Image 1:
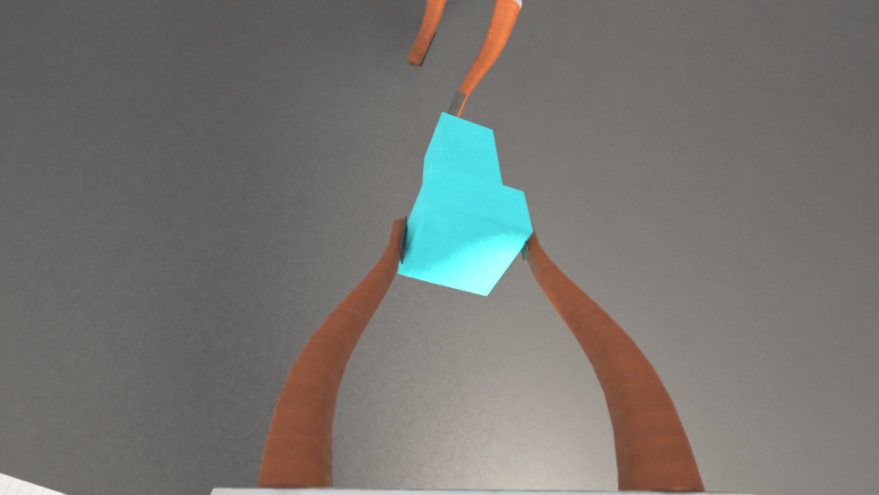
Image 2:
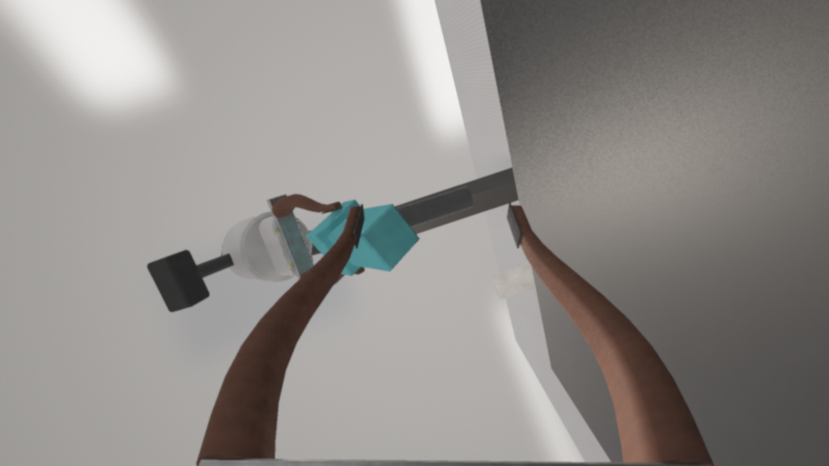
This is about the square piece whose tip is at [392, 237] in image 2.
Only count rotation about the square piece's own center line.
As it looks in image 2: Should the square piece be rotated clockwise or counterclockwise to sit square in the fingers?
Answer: Clockwise
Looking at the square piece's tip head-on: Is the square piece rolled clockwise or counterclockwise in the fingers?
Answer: Counterclockwise
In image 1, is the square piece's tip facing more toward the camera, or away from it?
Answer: Away
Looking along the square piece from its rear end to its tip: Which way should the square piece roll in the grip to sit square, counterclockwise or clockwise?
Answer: Counterclockwise
